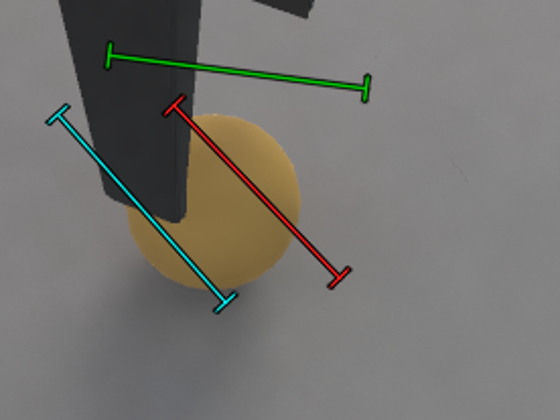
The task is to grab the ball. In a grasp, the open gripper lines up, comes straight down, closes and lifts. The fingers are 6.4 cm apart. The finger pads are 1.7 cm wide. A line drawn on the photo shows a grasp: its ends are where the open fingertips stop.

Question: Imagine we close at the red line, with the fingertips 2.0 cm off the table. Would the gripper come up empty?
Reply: No.
